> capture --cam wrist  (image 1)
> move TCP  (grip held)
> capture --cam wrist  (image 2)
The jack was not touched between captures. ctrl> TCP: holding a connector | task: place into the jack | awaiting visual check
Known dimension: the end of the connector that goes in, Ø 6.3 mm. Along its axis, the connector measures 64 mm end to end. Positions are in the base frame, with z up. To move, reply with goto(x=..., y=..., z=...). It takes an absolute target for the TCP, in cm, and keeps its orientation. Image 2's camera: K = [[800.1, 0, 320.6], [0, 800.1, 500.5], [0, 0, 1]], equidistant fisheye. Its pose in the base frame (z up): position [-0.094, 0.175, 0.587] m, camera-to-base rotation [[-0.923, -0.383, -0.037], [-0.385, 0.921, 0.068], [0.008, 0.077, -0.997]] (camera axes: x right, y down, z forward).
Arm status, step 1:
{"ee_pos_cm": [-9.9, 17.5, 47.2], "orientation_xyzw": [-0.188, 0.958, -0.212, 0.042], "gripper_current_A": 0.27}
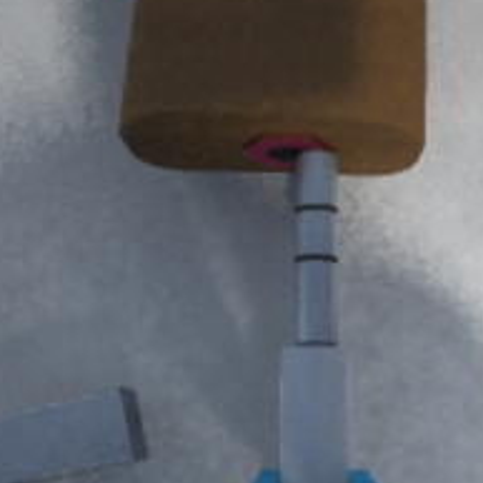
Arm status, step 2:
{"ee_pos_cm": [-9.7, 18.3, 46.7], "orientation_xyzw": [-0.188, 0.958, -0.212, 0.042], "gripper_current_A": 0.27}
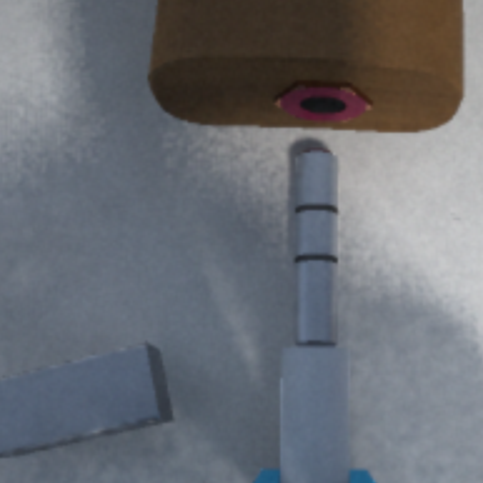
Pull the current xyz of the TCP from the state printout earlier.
[-9.7, 18.3, 46.7]
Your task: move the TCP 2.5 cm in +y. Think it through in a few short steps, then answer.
Now at [-9.7, 18.3, 46.7]
Move by [0.0, 2.5, 0.0]
x: -9.7 + 0.0 = -9.7
y: 18.3 + 2.5 = 20.8
z: 46.7 + 0.0 = 46.7
=> goto(x=-9.7, y=20.8, z=46.7)
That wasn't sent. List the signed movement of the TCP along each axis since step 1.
[0.2, 0.8, -0.5]
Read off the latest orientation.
[-0.188, 0.958, -0.212, 0.042]
